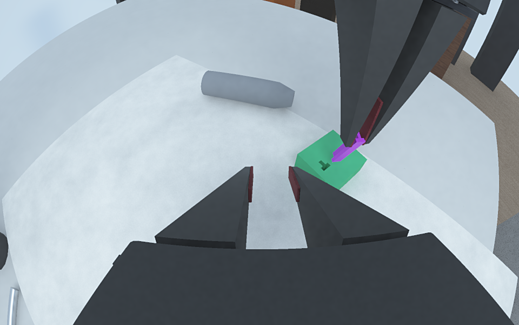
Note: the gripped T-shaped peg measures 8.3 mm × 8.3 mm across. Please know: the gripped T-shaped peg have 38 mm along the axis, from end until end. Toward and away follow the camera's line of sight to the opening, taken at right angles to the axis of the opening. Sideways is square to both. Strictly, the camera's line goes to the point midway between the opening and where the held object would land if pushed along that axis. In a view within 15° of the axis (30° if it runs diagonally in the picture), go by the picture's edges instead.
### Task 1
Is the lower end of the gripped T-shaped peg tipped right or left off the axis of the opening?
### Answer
Left
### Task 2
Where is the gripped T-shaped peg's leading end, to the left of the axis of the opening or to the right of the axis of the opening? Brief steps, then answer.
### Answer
Lower end at (335, 157), opening at (323, 164)
Gap along the axis ≈ 9.3 mm
Pushed straight in, it lands at (332, 163)
Its miss has a component of 7.1 px right
Scale that way ≈ 1.13 px/mm
Offset = 7.1 / 1.13 = 6.3 mm
Final answer: Right
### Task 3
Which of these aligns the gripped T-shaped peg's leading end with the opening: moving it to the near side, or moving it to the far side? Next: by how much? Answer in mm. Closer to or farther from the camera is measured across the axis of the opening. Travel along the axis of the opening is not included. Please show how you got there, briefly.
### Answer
Lower end at (335, 157), opening at (323, 164)
Gap along the axis ≈ 9.3 mm
Pushed straight in, it lands at (332, 163)
Its miss has a component of 4.9 px to the far side
Scale that way ≈ 0.9 px/mm
Offset = 4.9 / 0.9 = 5.4 mm
Final answer: Near side, 5.4 mm
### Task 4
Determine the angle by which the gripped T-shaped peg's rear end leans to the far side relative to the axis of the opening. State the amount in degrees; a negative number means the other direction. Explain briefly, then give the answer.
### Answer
Lower end at (335, 157)
30 mm back along its center line: (353, 141)
If it were straight, that would be at (346, 133)
The difference has a component of 2.9 px to the near side
At about 0.92 px/mm, that's 2.9 / 0.92 = 3.2 mm
Its rear end leans asin(3.2 / 30) = 6° that way, so its lower end points to the far side
Final answer: -6
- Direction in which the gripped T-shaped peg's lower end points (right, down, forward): [-0.18, 0.36, 0.92]
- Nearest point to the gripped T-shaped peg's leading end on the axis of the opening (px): (326, 158)
